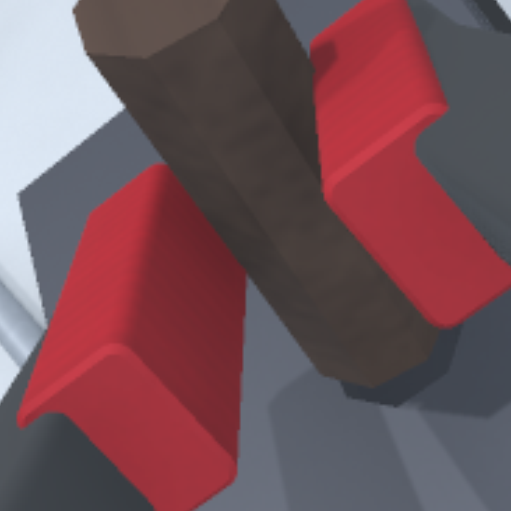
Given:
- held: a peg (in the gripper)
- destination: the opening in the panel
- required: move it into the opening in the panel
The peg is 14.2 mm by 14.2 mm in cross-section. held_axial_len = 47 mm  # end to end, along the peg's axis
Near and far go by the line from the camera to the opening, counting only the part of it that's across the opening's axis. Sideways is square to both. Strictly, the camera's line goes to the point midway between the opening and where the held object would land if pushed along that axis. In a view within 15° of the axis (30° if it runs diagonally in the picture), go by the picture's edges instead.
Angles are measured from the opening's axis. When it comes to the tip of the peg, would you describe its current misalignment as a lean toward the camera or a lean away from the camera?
Away

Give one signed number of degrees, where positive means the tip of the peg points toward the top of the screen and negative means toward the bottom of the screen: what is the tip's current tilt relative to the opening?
-11

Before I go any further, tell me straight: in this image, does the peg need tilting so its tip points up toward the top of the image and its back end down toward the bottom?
Yes

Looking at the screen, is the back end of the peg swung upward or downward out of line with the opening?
upward

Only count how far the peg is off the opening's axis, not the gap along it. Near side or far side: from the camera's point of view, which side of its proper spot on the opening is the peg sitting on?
Far side

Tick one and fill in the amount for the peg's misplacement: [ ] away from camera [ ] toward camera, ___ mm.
Away from camera, 1 mm
